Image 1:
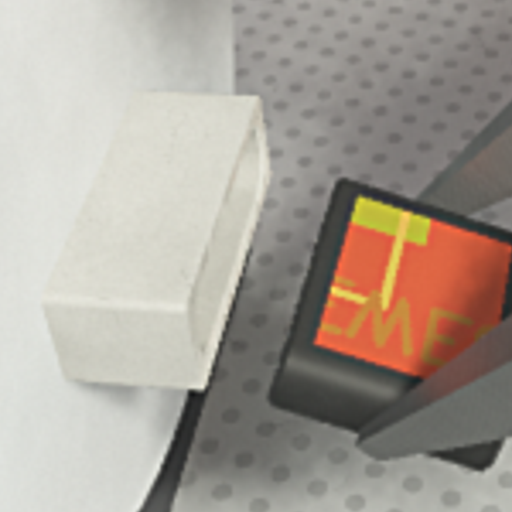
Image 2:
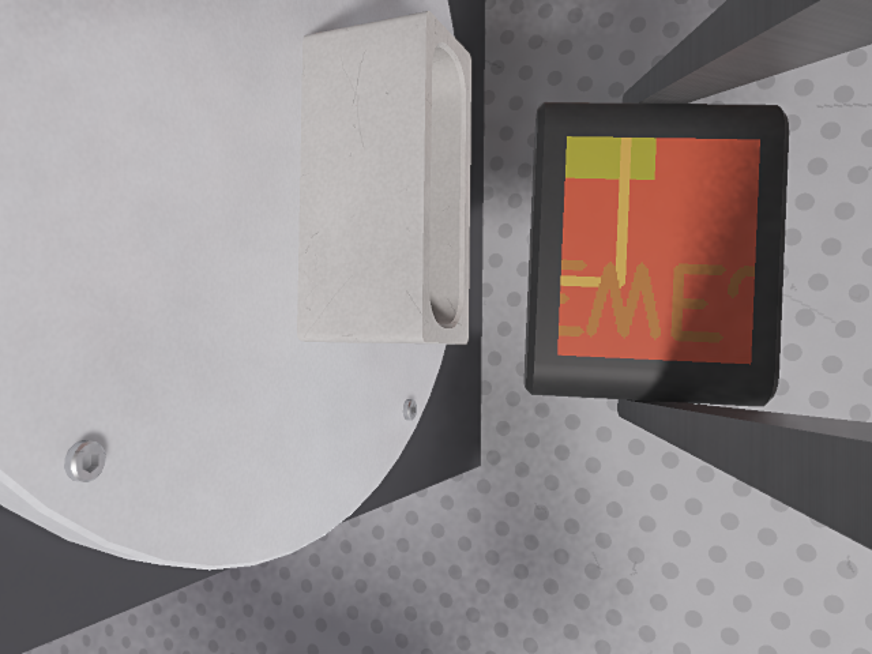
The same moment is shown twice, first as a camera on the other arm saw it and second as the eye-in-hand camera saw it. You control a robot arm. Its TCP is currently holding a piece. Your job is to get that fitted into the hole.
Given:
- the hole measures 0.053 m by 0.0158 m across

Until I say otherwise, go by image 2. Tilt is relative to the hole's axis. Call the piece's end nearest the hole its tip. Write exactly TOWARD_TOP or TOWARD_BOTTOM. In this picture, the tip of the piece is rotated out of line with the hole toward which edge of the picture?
TOWARD_TOP

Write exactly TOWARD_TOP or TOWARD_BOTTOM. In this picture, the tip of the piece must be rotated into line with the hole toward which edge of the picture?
TOWARD_BOTTOM

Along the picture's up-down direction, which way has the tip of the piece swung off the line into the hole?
Upward

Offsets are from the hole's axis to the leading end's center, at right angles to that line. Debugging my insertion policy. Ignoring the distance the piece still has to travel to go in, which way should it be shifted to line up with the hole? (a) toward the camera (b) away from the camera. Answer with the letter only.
b

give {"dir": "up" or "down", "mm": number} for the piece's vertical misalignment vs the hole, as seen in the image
{"dir": "down", "mm": 13}

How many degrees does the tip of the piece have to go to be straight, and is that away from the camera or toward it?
18°, away from the camera

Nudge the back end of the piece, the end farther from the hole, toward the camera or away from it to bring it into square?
Toward the camera

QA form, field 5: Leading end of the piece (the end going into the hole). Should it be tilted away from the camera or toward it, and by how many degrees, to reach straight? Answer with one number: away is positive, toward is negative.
18°
